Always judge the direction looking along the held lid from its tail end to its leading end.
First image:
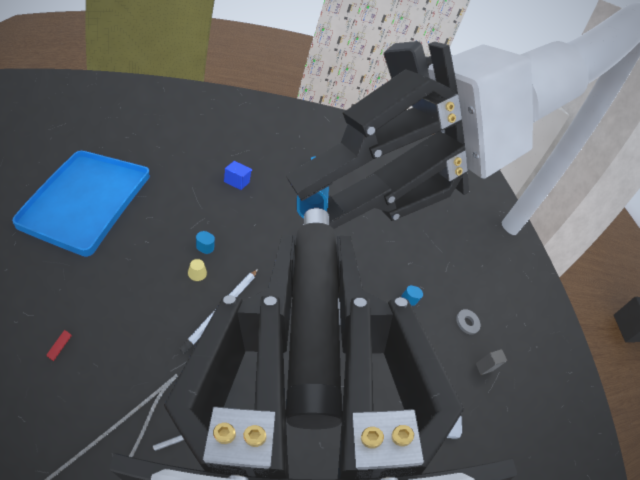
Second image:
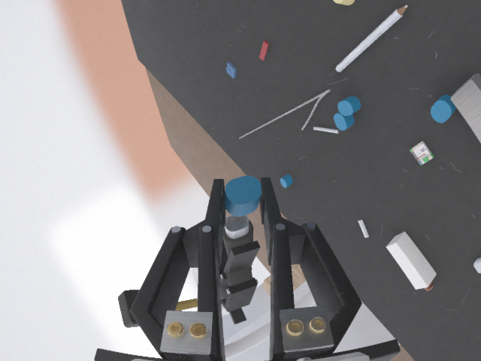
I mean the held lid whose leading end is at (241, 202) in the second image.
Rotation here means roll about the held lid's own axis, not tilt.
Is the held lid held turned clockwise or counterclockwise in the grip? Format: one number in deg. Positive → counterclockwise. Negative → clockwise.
21
